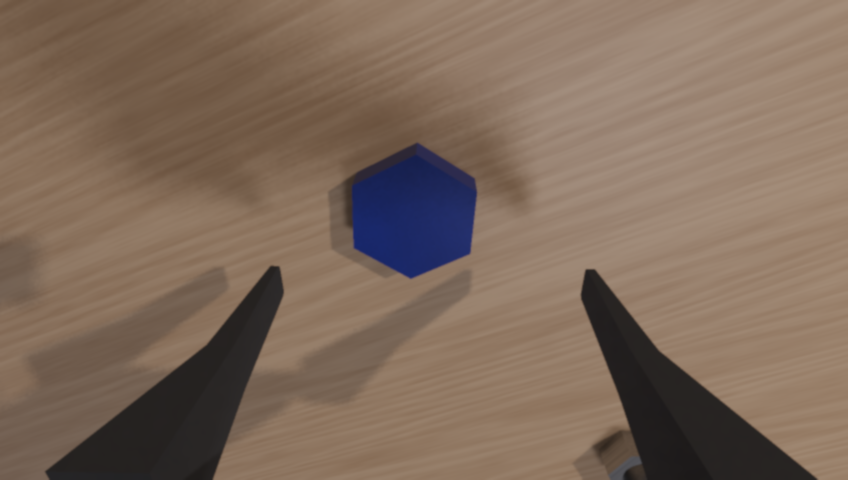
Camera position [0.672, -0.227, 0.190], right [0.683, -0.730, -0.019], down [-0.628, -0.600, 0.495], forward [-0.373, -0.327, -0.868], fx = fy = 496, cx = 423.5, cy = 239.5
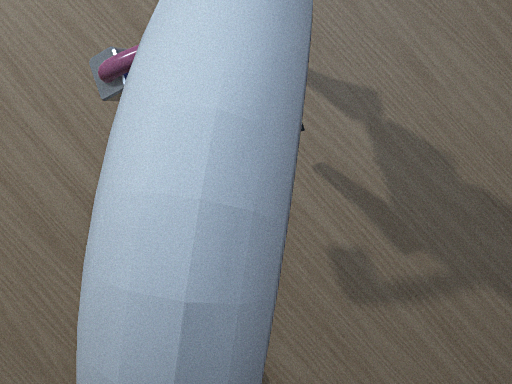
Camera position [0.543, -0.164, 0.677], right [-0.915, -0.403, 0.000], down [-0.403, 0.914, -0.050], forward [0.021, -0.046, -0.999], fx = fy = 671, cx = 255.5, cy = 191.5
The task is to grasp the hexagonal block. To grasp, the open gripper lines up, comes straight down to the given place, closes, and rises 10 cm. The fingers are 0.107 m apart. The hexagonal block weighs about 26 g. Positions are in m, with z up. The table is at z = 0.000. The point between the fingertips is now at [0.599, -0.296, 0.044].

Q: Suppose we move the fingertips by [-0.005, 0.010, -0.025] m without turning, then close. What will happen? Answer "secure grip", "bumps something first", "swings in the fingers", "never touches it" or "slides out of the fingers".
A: never touches it

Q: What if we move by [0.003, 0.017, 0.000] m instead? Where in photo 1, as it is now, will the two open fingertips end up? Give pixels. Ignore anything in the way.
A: [245, 245] and [558, 247]

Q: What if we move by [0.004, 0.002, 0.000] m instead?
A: [285, 268] and [590, 272]

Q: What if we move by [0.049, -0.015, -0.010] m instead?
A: [408, 202] and [718, 205]

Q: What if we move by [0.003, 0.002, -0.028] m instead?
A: [301, 233] and [568, 236]

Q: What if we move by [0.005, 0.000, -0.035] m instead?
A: [312, 223] and [570, 225]

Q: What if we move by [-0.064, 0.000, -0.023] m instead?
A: [212, 336] and [453, 339]
